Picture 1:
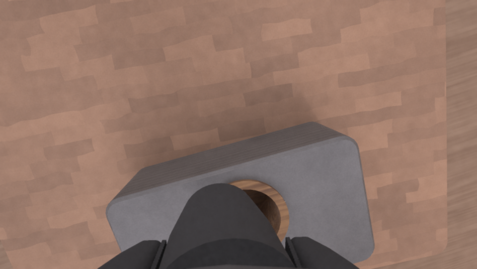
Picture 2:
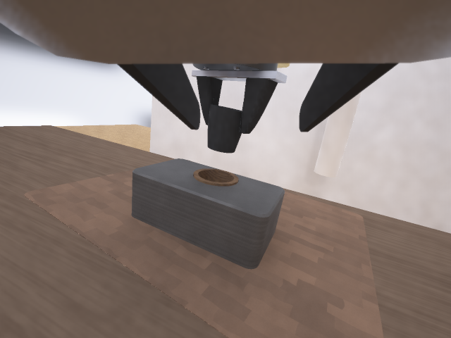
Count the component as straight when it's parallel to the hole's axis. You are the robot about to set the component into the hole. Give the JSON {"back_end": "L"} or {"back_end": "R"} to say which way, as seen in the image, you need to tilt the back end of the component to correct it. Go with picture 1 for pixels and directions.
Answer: {"back_end": "L"}
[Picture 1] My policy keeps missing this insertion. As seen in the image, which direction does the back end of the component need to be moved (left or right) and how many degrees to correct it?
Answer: Left, 4 degrees
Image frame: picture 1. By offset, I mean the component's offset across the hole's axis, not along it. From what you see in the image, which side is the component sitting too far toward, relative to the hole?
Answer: The left
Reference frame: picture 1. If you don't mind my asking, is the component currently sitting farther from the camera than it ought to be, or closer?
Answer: closer
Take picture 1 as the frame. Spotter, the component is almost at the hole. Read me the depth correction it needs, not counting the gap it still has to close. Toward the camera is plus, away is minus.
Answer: -16.8 mm
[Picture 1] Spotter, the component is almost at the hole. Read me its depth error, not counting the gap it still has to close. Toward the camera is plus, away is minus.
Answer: +16.8 mm
